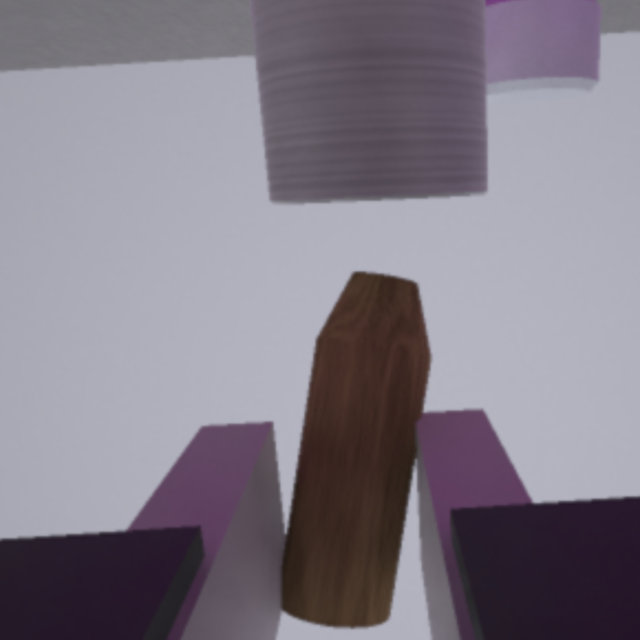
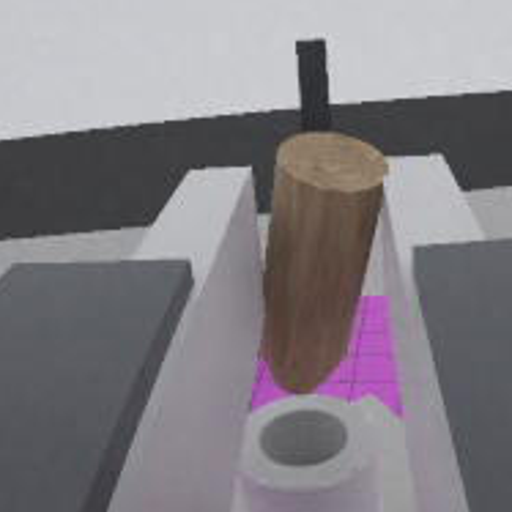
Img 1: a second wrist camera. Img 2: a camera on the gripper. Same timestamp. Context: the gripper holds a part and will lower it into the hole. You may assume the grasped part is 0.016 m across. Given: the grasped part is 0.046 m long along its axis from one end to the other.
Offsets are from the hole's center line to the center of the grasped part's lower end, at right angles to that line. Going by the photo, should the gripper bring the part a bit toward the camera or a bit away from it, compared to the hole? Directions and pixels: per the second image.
A bit toward the camera, 5.0 mm.
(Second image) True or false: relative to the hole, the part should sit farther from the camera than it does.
False
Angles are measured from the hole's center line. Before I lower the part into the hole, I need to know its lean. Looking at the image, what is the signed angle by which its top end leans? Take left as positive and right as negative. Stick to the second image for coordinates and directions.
-11°
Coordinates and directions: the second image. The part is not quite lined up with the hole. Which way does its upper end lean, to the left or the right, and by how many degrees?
To the right, 11°
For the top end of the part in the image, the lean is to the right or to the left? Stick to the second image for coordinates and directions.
right
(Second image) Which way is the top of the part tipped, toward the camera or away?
toward
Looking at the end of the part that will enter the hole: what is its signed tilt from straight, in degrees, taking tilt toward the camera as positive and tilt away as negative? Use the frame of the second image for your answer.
-15°
